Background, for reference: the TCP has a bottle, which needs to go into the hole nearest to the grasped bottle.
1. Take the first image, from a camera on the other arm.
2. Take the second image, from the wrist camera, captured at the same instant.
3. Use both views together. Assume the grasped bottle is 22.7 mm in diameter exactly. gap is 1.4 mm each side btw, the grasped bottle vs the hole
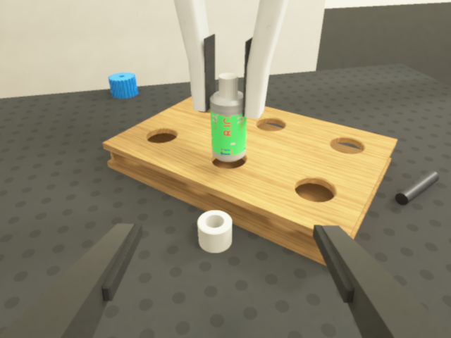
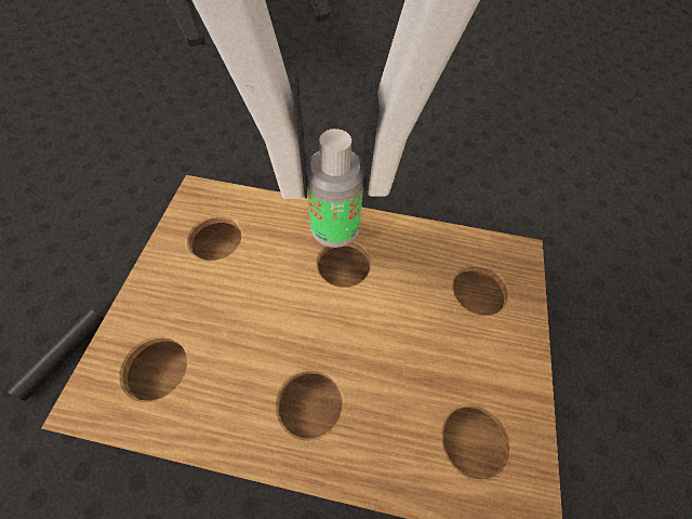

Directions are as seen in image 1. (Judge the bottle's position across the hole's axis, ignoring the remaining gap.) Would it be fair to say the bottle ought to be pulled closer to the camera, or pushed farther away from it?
pushed
